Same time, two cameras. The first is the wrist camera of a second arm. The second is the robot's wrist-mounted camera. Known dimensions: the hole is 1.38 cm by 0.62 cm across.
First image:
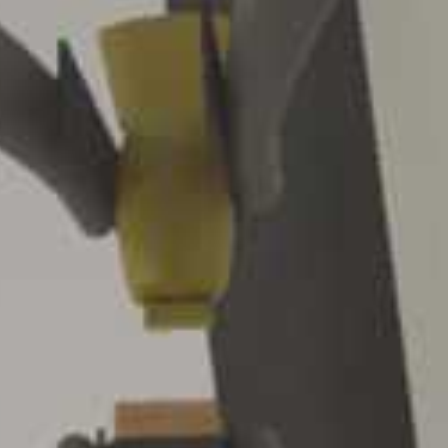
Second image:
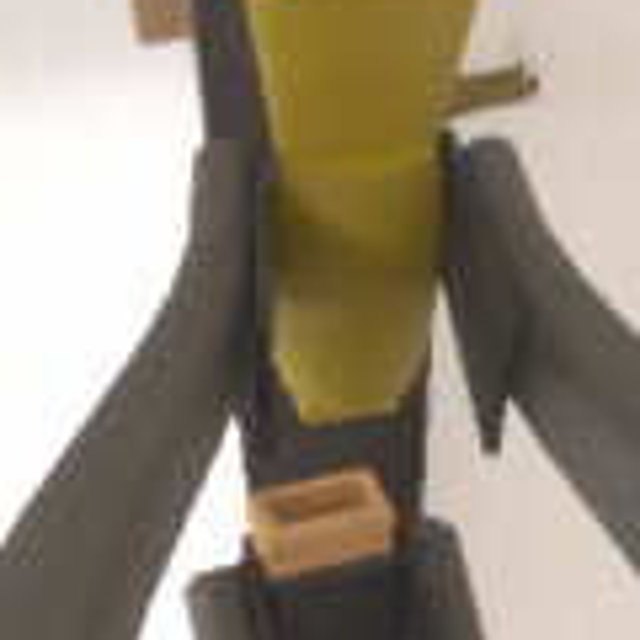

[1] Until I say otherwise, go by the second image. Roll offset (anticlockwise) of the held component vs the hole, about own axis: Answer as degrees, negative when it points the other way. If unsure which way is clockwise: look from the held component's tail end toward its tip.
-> -2

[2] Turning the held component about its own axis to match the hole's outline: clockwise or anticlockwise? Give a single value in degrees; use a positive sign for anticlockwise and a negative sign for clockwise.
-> 2

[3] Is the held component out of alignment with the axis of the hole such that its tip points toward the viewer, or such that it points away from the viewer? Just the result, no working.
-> away

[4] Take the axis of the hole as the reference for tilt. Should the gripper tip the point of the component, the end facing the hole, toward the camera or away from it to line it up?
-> Toward the camera

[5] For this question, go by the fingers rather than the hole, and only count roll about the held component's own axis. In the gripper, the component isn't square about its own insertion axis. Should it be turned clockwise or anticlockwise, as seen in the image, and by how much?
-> clockwise, 14°

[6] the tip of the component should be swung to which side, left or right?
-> right

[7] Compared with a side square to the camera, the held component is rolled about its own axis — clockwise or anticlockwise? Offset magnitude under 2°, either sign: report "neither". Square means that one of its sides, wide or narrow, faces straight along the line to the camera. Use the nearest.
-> anticlockwise
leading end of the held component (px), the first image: (178, 326)
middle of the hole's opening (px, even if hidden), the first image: (163, 409)
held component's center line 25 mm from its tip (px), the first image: (173, 194)
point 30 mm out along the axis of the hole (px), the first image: (155, 257)
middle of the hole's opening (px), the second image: (319, 501)
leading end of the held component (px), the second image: (345, 406)
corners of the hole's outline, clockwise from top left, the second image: (263, 498), (359, 477), (376, 505), (278, 527)
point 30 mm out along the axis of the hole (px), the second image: (316, 309)
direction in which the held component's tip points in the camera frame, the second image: [0.02, 0.82, 0.57]
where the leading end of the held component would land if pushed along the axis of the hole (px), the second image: (345, 501)
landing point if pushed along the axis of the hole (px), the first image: (183, 406)
